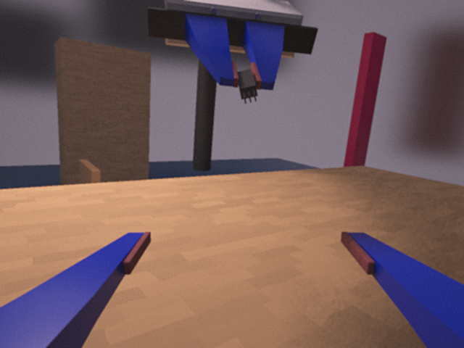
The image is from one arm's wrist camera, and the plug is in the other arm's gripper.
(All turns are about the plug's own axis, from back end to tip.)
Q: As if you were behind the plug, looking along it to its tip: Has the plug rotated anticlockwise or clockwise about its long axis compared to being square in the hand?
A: Clockwise
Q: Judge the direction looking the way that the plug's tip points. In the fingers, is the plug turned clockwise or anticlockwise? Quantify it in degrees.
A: Clockwise, 19°
